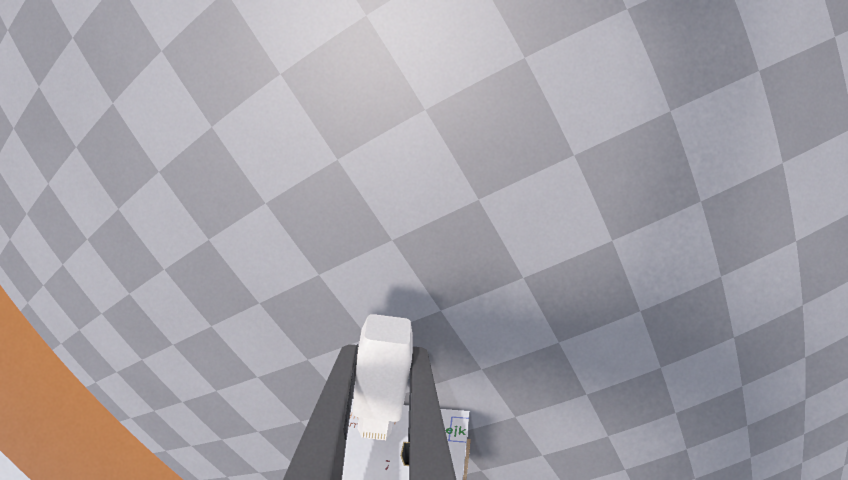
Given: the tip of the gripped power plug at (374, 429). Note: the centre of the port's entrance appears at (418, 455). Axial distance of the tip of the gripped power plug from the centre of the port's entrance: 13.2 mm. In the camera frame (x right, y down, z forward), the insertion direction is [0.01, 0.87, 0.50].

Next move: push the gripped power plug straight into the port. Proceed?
Not yet. Tilt the gripped power plug's rear end 9.6° to the left, pivoting on its tip. Roll it 8.0° clockwise, as seen from its rear end. Move the gripped power plug 16.1 mm to the right and 4.8 mm nearer to the camera. Then slide it straight in.

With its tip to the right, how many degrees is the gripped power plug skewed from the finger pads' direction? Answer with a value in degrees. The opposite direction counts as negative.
-7.0

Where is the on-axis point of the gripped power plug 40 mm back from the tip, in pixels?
(385, 351)

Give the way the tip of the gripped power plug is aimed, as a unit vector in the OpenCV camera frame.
[-0.15, 0.88, 0.45]

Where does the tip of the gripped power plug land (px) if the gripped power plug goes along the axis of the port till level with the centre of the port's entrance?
(377, 448)

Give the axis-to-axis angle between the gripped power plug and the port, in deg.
9.8°

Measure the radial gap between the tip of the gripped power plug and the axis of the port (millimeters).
16.8 mm
